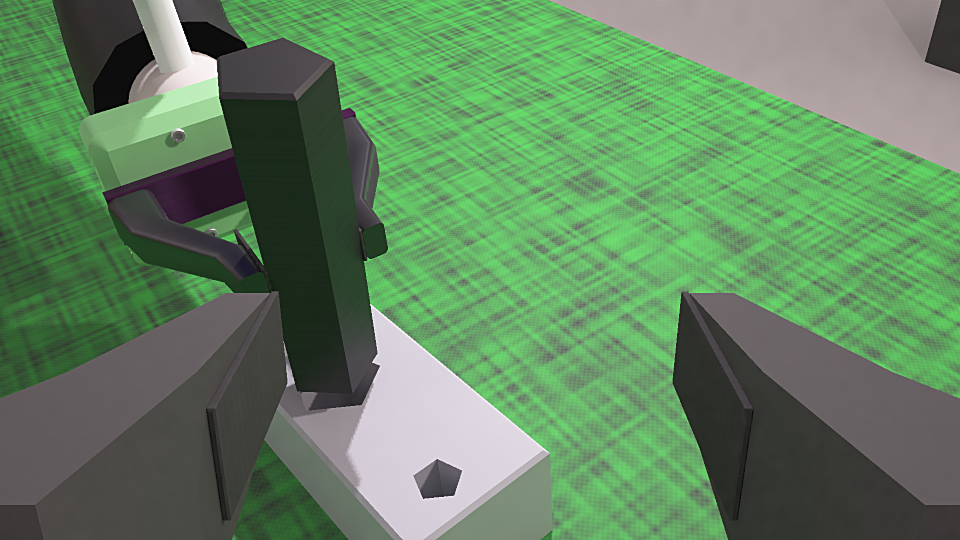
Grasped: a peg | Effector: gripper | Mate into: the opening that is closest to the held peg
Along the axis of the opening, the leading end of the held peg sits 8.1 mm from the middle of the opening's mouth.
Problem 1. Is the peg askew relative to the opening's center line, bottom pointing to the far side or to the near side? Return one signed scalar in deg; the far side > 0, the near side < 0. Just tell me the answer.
7

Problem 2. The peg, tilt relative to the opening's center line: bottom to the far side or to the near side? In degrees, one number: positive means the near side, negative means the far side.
-7

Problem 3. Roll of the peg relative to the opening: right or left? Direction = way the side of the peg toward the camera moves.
Left

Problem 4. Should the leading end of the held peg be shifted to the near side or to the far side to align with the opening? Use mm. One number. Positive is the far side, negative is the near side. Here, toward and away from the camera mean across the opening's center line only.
0.1

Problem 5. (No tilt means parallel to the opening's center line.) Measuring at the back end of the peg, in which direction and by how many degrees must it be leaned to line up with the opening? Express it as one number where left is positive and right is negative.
+2°

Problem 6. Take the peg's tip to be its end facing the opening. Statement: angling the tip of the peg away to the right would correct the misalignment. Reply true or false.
true

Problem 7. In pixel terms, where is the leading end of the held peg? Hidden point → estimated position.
(332, 364)

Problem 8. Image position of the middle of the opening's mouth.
(336, 380)

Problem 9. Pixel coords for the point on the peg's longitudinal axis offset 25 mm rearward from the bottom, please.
(322, 317)

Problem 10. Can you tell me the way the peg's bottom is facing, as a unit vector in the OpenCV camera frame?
[0.01, 0.71, 0.70]

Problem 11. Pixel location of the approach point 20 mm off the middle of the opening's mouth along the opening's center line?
(326, 340)

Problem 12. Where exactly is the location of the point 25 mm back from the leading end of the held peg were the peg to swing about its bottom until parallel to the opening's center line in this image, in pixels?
(319, 312)

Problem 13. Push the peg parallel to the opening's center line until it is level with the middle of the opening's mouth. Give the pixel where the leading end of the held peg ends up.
(336, 380)
